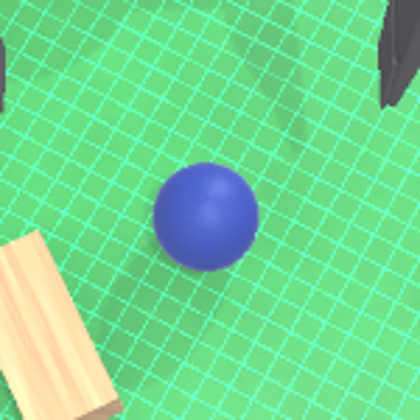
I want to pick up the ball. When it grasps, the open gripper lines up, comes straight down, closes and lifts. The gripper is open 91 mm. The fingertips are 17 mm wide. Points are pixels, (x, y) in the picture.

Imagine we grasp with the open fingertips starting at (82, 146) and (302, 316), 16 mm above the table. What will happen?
It's held firmly, and lifts cleanly.
